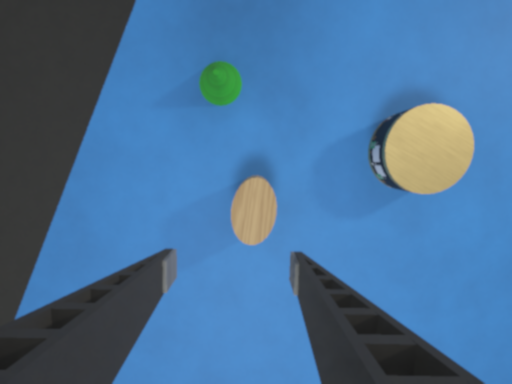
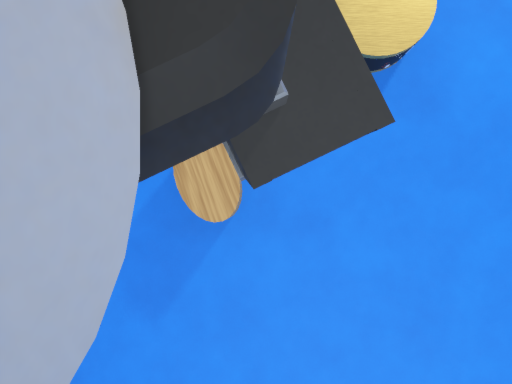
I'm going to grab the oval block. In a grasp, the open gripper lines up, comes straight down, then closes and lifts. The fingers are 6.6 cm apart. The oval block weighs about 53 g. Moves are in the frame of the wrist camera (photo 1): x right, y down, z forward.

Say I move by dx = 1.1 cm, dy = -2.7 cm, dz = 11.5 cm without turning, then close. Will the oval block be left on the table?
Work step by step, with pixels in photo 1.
Open fingertips: (223, 205) and (285, 207)
Their height above the table: 1.3 cm
Way in: clear.
The fingers overlap it by 2.6 cm from their tips.
Width at the pads: 4.2 cm
Once gripped, the pads press on it head-on.
Weight: about 53 g
Center of mass: (253, 208), 0.0 cm horizontally from the middle of where it's gripped
The pads can hold that.
Answer: No.

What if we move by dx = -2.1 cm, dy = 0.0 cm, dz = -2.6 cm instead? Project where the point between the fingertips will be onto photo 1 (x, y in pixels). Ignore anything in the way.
(185, 280)

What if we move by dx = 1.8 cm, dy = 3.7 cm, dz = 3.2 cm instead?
(262, 302)

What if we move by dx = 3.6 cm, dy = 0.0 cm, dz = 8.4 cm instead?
(280, 237)

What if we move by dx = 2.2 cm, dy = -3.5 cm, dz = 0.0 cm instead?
(271, 204)
